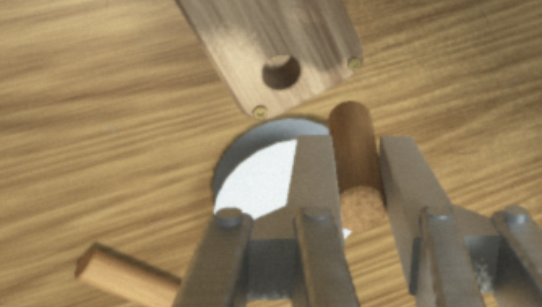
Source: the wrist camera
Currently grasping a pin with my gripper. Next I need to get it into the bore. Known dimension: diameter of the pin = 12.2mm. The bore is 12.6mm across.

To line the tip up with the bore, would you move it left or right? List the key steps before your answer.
Tip at [349, 118], bore at [281, 73]
Gap along the axis ≈ 37.7 mm
Pushed straight in, it lands at [319, 64]
Its miss has a component of 37.8 px right
Scale that way ≈ 3.1 px/mm
Offset = 37.8 / 3.1 = 12.2 mm
Answer: Left

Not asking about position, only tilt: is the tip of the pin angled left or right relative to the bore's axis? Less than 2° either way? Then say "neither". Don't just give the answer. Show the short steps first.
Tip at [349, 118]
30 mm back along its center line: [356, 177]
If it were straight, that would be at [382, 176]
The difference has a component of 23.3 px left
At about 4.15 px/mm, that's 23.3 / 4.15 = 5.6 mm
Its rear end leans asin(5.6 / 30) = 11° that way, so its tip points right
Answer: Right

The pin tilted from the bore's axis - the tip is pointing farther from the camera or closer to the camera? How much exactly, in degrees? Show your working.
Tip at [349, 118]
30 mm back along its center line: [356, 177]
If it were straight, that would be at [382, 176]
The difference has a component of 9.5 px closer to the camera
At about 3.27 px/mm, that's 9.5 / 3.27 = 2.9 mm
Its rear end leans asin(2.9 / 30) = 6° that way, so its tip points farther from the camera
Answer: 6° farther

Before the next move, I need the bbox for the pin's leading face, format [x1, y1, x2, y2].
[330, 102, 368, 135]

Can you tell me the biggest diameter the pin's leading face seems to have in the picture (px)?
38

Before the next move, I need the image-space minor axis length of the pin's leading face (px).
33

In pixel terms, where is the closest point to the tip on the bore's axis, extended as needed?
[305, 129]
